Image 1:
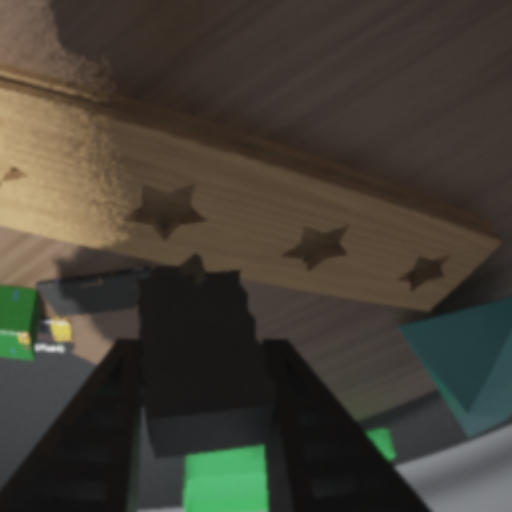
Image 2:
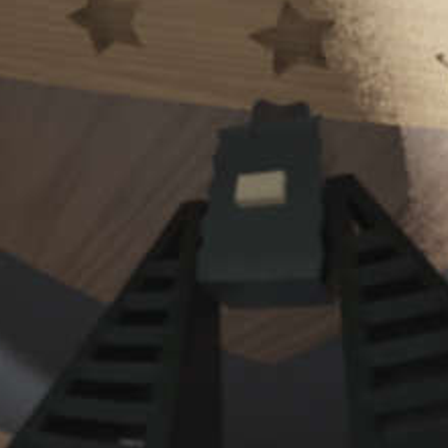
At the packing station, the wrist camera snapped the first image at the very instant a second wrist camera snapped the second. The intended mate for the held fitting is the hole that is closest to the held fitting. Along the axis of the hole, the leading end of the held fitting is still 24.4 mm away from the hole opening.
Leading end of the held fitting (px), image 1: (185, 278)
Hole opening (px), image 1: (166, 211)
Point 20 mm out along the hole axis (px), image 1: (167, 273)
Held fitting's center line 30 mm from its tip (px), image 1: (205, 396)
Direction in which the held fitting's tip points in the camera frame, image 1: [-0.10, -0.53, 0.84]
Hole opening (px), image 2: (294, 41)
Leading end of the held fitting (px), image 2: (280, 118)
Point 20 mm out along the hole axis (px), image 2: (294, 88)
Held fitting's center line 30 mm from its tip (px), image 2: (271, 254)
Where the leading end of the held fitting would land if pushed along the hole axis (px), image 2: (283, 57)
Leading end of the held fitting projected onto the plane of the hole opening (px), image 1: (180, 199)
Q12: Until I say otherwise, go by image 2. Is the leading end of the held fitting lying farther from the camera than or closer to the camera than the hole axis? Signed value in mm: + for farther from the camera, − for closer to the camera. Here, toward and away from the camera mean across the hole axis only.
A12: 4.6
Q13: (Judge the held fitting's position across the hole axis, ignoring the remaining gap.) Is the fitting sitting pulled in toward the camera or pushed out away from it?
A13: Pushed out away from the camera, 4.6 mm.
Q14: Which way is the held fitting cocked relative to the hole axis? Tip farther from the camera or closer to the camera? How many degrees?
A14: Closer, 11.3 deg
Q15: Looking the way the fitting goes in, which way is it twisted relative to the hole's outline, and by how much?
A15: Counterclockwise, 21.9°
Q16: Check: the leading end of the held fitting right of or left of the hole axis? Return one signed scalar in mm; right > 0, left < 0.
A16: -2.7
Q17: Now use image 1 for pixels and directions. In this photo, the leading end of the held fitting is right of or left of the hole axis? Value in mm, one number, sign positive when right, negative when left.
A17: 3.9
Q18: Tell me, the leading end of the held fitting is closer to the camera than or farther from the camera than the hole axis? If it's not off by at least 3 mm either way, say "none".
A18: Closer
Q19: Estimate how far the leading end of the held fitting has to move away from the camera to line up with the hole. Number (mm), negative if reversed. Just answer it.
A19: 3.7
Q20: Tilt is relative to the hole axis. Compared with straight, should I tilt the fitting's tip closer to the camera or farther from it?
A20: Closer to the camera.
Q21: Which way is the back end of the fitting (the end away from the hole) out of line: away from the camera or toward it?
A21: Toward it
